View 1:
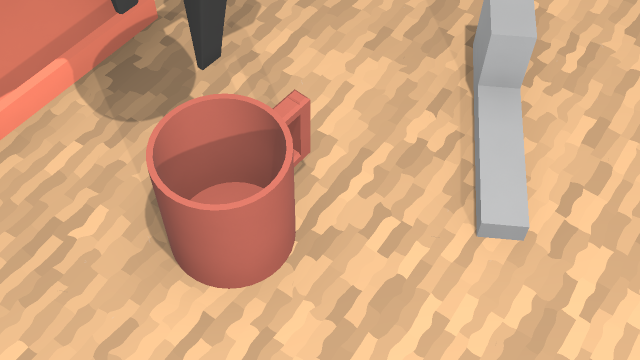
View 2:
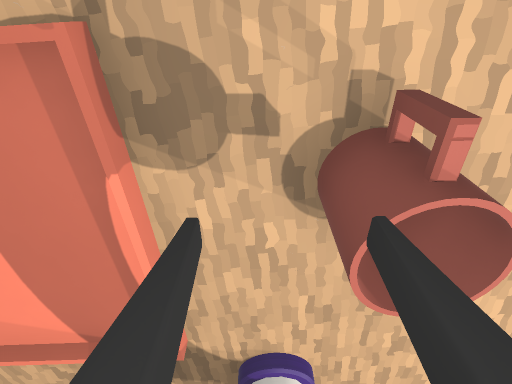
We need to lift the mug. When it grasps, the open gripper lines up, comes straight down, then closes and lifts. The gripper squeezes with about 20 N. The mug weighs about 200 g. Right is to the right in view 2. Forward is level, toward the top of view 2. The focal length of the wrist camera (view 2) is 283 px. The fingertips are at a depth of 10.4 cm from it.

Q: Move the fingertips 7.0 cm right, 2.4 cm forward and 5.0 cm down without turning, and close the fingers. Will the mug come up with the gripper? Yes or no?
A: Yes

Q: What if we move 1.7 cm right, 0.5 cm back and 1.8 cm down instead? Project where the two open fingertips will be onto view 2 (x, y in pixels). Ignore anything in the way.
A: (247, 213) and (391, 212)

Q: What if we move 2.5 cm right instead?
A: (268, 231) and (436, 229)

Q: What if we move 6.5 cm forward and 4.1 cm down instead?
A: (201, 22) and (368, 21)

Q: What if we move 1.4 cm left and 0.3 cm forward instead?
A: (161, 224) and (332, 223)
